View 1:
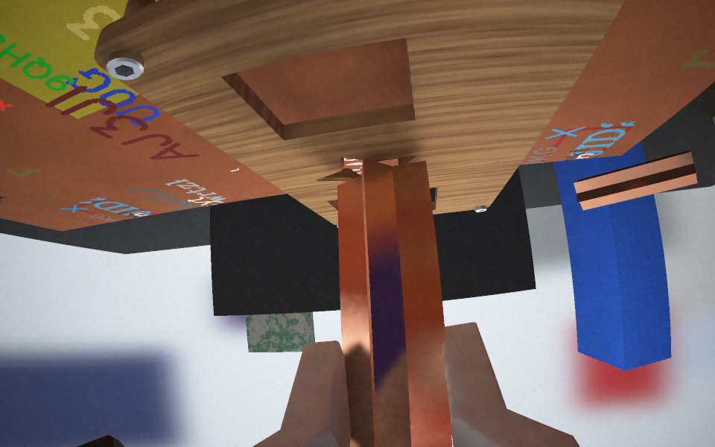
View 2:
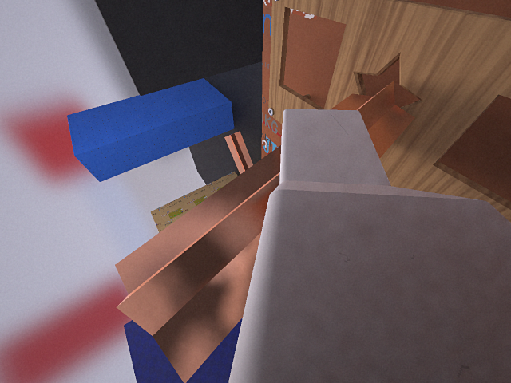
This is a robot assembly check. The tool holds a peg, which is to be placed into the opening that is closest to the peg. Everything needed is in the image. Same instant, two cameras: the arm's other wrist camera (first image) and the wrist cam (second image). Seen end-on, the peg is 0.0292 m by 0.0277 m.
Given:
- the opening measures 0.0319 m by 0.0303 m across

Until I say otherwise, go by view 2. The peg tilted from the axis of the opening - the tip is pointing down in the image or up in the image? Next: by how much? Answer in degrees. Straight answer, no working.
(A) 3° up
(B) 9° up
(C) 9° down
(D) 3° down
B
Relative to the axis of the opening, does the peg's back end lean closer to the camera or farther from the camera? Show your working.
Tip at (376, 114)
50 mm back along its center line: (316, 169)
If it were straight, that would be at (296, 155)
The difference has a component of 10.6 px closer to the camera
At about 1.62 px/mm, that's 10.6 / 1.62 = 6.5 mm
Its back end leans asin(6.5 / 50) = 7° that way, so its tip points farther from the camera
Answer: Closer
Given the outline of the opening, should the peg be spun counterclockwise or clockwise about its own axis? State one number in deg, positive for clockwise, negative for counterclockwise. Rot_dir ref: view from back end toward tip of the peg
-1
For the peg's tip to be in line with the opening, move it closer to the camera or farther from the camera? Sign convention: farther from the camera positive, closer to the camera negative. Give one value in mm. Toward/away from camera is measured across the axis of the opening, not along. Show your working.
View 2: tip at (376, 114), opening at (379, 97)
View 1: tip at (386, 179), opening at (370, 172)
Let g be the gap along the axis, d the offset away from view 2's camera, and s the offset downward in view 2
s ≈ 6.6 mm
In view 2 it looks 3.1 mm out along the axis: 0.55 g + 0.83 d - 0.04 s = 3.1
In view 1 it looks 2.6 mm out along the axis: 0.95 g + 0.16 d - 0.25 s = 2.6
Solving: g = 4.3 mm, d = 1.2 mm
Answer: -1.2
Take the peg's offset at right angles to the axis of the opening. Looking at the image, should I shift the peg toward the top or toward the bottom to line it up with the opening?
Shift it toward the top of the image.
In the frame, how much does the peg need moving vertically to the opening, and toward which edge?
6.6 mm, toward the top edge
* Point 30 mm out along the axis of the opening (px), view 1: (379, 266)
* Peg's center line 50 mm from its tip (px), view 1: (398, 348)
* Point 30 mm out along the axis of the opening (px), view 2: (335, 118)
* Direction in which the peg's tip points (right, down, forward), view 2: [0.70, -0.56, 0.45]
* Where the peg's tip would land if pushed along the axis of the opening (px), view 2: (382, 111)
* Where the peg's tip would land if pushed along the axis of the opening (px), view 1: (384, 166)
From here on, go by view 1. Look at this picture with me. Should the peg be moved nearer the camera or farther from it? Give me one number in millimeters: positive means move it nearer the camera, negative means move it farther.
-4.8 mm
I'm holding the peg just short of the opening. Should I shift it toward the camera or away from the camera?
I should shift it away from the camera.
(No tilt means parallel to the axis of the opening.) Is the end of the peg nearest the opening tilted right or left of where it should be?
right
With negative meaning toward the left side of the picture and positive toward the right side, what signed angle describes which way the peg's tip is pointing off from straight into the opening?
+2°
